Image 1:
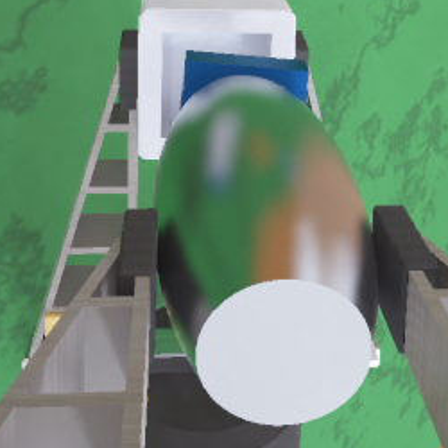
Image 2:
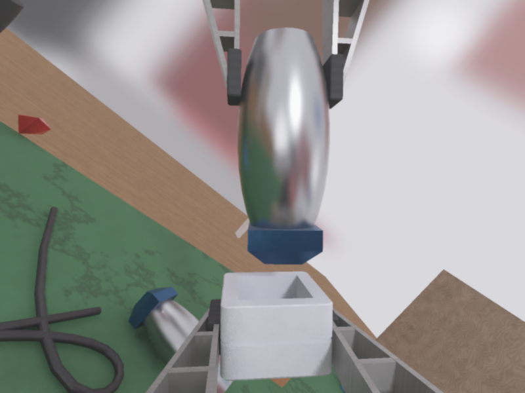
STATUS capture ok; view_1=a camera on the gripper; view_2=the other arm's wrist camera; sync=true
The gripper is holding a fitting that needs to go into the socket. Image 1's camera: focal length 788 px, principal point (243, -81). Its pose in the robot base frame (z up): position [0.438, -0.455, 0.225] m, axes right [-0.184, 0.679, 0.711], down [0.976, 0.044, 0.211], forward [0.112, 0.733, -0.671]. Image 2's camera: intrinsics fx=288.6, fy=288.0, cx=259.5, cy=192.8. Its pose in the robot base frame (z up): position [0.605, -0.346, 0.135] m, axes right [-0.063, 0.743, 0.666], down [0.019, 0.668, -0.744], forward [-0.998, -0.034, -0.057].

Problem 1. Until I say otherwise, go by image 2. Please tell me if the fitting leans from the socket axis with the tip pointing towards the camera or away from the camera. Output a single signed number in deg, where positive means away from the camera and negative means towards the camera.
+1
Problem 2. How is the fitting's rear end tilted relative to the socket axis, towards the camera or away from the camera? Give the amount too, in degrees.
Towards, 1°
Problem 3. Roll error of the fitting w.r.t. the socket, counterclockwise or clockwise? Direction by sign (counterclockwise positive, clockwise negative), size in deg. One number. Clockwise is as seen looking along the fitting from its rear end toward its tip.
-5
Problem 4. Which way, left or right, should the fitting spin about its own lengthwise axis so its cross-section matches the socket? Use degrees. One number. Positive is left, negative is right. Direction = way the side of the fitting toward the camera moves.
-5
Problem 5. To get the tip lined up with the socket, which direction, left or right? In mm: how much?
Left, 3.9 mm
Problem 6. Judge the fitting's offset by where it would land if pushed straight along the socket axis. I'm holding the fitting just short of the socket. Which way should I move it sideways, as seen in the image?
Left.
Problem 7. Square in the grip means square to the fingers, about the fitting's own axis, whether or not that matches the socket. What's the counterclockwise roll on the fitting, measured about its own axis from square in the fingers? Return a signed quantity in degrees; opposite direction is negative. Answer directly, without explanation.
-5
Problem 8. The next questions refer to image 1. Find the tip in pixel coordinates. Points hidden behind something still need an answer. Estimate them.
(236, 100)
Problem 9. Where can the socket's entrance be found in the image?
(216, 85)
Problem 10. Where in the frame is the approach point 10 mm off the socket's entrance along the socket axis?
(218, 100)
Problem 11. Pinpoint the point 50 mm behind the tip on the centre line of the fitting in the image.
(259, 220)
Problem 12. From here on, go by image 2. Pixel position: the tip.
(281, 259)
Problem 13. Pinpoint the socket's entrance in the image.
(271, 285)
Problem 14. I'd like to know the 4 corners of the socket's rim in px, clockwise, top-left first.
(236, 276), (297, 275), (313, 297), (237, 299)
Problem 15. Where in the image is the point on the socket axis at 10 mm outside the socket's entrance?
(271, 259)
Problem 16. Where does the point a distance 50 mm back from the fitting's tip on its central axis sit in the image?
(283, 125)
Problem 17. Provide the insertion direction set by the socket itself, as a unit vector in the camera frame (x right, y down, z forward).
[-0.01, 1.00, 0.02]
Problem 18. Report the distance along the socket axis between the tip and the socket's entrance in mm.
10.0 mm
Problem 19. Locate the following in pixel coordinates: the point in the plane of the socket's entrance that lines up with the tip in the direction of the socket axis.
(281, 285)
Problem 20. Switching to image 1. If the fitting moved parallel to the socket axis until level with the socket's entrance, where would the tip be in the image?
(233, 85)
